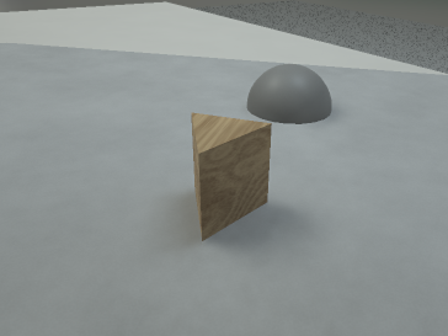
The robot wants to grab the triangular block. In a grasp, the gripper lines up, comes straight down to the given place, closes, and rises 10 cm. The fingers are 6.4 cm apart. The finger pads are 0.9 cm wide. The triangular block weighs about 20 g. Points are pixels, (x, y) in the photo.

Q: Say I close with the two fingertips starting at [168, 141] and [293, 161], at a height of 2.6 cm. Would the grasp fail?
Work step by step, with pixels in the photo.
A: Way in: clear.
The fingers overlap it by 1.7 cm from their tips.
Width at the pads: 3.8 cm
Once gripped, the pads press on it head-on.
Weight: about 20 g
Center of mass: [221, 171], 1.2 cm horizontally from the middle of where it's gripped
The pads can hold that.
Answer: No.
